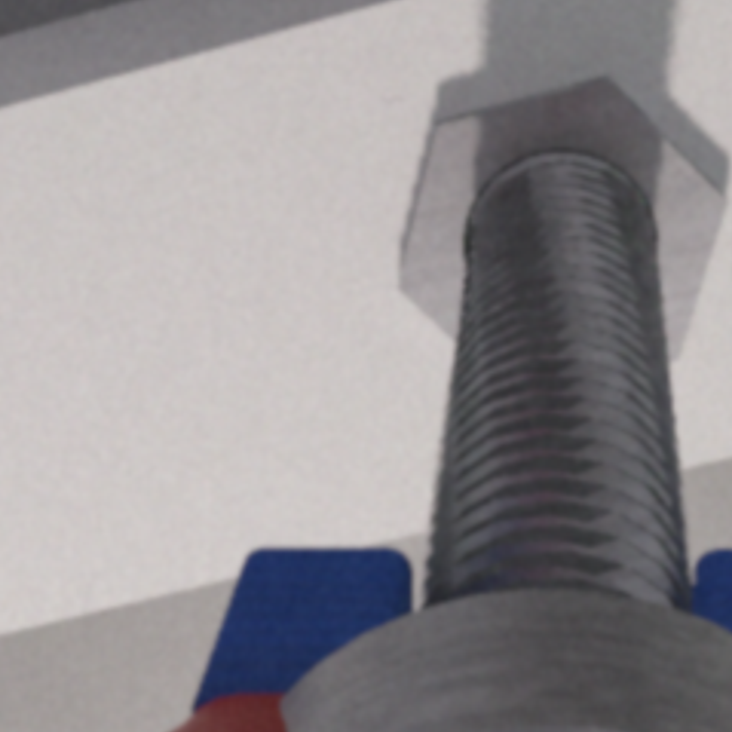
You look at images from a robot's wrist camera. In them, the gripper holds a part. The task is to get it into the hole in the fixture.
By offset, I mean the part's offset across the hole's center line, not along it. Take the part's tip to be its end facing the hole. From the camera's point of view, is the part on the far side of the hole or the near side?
The near side

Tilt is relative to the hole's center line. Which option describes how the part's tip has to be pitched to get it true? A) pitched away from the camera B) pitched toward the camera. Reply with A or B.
A
